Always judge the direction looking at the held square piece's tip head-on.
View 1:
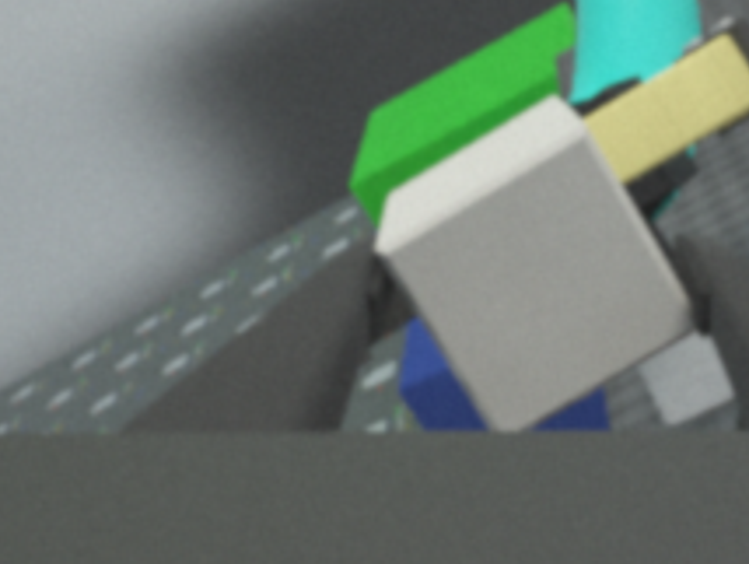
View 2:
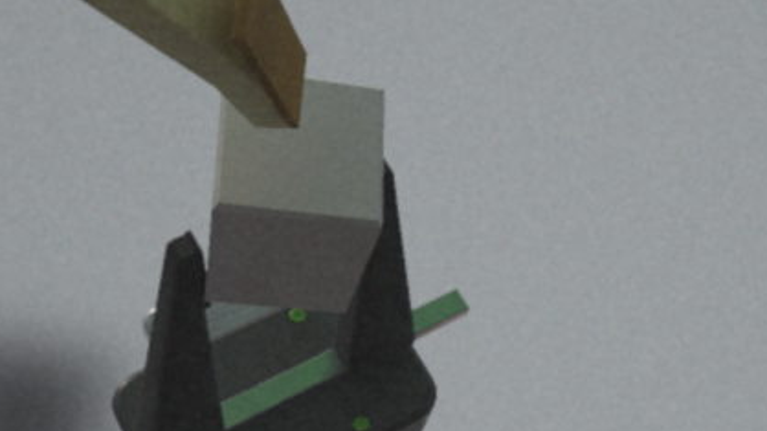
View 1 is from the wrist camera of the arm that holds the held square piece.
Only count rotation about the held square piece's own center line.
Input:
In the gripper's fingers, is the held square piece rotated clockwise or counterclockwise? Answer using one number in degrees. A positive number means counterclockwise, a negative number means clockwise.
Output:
-31
